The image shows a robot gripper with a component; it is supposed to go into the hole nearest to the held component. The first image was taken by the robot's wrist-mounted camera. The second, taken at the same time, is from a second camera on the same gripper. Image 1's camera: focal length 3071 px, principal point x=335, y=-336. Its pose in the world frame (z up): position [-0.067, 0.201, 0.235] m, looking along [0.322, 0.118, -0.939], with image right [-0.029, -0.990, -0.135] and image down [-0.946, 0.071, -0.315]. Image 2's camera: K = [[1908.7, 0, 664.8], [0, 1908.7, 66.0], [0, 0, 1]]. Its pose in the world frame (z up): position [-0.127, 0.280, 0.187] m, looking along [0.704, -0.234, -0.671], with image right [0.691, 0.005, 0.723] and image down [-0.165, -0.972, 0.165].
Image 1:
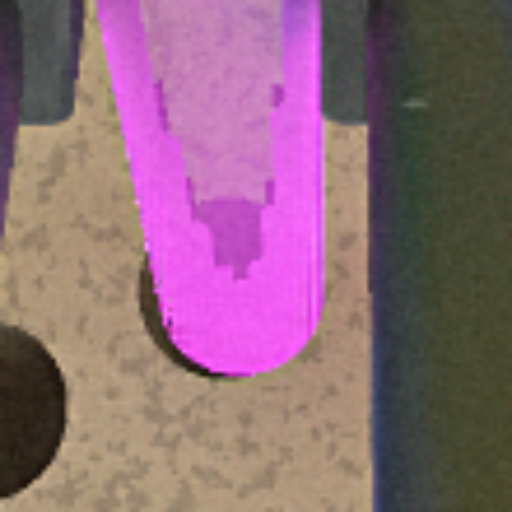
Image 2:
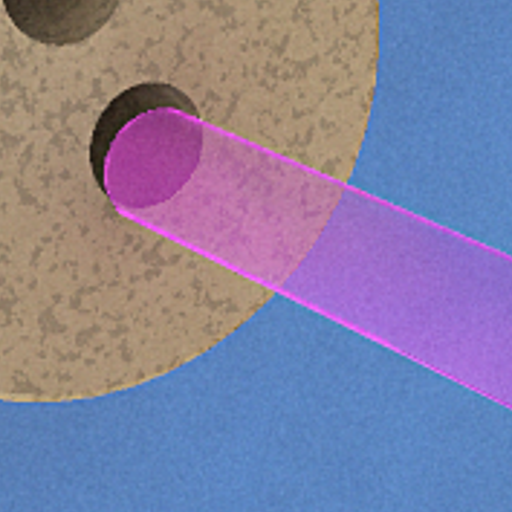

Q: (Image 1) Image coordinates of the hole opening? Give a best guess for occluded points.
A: x=226, y=287
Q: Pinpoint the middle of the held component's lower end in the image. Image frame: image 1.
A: x=241, y=296
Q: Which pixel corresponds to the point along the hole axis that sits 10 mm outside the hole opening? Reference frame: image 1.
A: x=198, y=266
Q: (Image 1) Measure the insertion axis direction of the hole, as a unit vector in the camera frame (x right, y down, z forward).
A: [0.13, 0.32, 0.94]
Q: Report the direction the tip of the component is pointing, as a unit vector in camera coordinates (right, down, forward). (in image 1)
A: [0.00, 0.43, 0.90]
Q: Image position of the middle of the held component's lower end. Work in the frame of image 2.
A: x=147, y=161
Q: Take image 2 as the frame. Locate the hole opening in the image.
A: x=147, y=144
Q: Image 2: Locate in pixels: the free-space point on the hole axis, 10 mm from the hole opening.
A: x=211, y=167
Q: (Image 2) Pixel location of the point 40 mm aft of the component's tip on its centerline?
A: x=486, y=319
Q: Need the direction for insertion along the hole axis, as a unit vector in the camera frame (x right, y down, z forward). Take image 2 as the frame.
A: [-0.72, -0.16, 0.67]
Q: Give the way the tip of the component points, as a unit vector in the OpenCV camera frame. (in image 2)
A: [-0.79, -0.28, 0.54]
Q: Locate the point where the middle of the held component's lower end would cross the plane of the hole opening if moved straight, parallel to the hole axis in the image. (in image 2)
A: x=141, y=158
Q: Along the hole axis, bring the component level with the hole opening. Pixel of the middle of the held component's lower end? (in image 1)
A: x=244, y=298
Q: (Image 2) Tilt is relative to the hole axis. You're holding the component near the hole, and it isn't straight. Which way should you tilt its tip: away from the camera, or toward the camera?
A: away
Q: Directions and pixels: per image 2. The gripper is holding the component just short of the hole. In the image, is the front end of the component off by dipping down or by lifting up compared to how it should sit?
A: up
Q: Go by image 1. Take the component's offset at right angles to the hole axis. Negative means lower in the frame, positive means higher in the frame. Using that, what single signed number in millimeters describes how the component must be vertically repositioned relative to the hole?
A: +0.7 mm
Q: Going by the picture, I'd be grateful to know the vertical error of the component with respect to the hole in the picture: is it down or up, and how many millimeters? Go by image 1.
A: Down, 0.7 mm
